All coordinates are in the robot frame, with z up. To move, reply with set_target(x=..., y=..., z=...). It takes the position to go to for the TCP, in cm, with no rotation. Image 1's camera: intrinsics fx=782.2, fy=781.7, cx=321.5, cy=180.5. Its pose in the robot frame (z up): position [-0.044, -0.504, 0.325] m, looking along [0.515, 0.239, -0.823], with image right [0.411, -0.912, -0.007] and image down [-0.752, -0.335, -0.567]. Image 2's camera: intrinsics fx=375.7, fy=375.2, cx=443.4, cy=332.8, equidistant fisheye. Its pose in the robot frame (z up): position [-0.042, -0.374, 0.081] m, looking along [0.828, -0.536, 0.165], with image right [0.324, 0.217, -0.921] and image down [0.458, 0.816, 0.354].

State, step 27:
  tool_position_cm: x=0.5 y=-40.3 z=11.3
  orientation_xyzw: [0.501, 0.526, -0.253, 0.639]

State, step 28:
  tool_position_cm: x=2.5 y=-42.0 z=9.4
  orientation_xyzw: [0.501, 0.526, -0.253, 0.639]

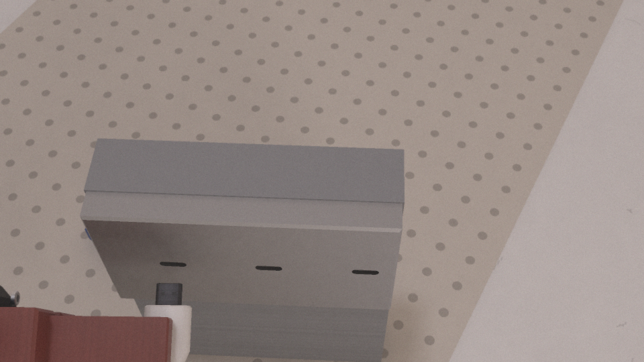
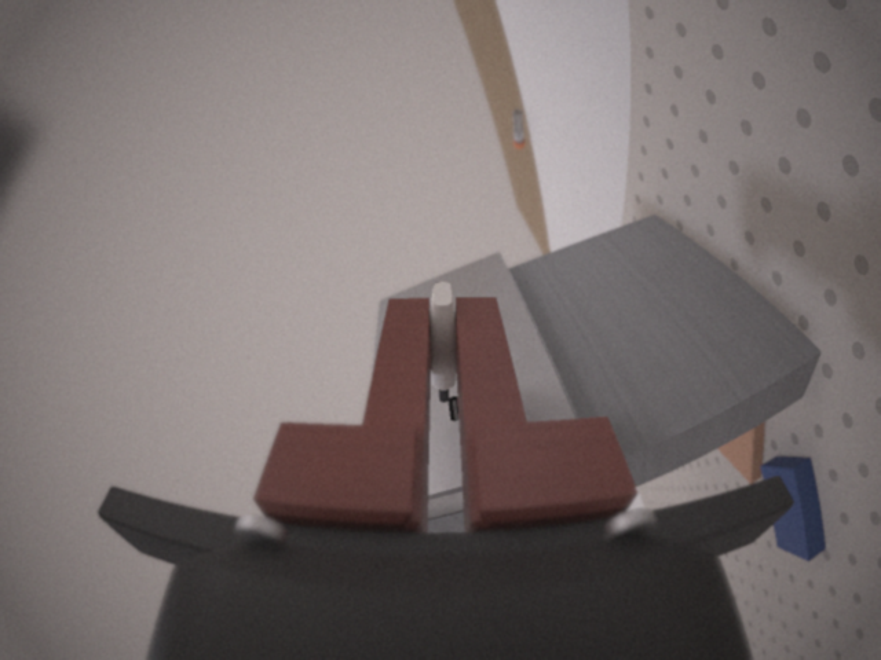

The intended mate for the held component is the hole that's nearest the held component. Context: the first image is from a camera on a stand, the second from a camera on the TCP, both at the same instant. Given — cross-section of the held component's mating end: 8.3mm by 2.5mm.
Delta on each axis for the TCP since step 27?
x=2.0 y=-1.7 z=-1.9
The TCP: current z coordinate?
9.4 cm
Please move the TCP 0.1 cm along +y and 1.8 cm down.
set_target(x=2.5, y=-41.9, z=7.6)
